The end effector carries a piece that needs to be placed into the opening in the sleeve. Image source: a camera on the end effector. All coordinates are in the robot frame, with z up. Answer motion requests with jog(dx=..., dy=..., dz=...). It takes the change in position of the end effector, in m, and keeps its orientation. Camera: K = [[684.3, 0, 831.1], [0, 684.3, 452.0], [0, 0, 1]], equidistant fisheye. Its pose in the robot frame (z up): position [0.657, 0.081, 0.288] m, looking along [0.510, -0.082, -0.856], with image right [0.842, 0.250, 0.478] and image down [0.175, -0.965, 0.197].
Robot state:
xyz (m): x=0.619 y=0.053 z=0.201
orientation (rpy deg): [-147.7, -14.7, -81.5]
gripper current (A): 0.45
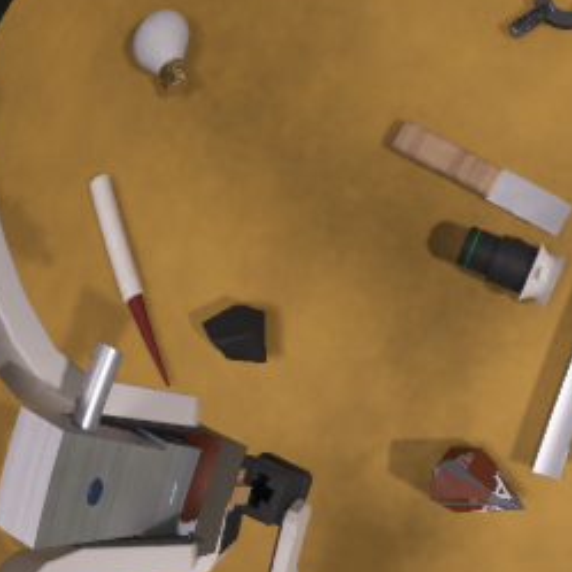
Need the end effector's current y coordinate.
0.053 m

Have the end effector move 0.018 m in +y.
jog(dx=0.000, dy=0.018, dz=0.000)

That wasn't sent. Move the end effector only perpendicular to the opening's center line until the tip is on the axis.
jog(dx=-0.006, dy=-0.001, dz=0.000)
